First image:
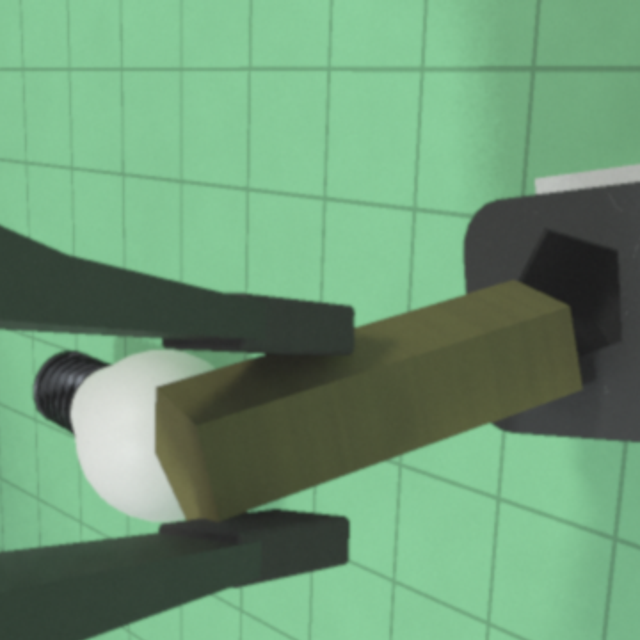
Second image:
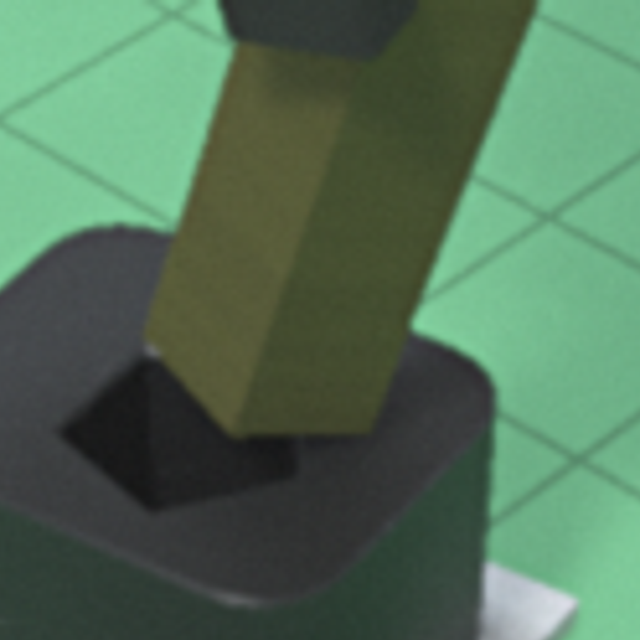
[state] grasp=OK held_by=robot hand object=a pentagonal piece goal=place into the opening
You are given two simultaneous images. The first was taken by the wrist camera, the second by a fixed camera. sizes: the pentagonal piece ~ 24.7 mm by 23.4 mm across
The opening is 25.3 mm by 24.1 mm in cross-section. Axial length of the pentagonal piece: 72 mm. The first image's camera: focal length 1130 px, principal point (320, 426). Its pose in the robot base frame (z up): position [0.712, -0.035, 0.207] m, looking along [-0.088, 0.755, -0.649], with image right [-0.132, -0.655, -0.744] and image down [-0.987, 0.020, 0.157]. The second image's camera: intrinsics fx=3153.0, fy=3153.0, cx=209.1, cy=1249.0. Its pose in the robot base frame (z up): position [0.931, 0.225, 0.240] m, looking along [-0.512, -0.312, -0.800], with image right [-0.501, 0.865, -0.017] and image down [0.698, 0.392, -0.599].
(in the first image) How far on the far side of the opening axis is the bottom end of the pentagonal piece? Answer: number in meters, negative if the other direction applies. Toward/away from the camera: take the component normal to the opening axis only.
0.0049
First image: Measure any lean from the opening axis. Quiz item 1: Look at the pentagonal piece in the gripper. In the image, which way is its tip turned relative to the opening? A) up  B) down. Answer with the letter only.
A
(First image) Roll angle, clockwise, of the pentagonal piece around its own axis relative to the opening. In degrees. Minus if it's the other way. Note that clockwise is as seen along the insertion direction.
1
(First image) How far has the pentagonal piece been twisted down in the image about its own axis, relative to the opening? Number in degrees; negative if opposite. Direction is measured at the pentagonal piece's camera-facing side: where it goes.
1
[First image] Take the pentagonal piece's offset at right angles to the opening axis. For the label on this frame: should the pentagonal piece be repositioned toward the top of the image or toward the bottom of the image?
Top
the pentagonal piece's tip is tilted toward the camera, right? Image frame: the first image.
yes
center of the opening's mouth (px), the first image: (567, 299)
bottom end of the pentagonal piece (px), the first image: (538, 345)
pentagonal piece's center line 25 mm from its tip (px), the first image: (427, 382)
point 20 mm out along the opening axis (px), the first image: (497, 308)
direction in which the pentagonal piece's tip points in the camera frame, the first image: [0.86, -0.29, 0.42]
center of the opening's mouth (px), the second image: (189, 426)
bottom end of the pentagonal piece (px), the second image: (266, 362)
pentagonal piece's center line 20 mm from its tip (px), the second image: (325, 197)
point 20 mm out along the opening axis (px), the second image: (185, 257)
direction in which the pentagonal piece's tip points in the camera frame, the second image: [-0.27, 0.57, 0.78]
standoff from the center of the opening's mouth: 0.0043 m
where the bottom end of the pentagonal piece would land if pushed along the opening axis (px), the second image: (266, 397)
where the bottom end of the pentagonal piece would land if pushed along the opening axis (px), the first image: (552, 342)
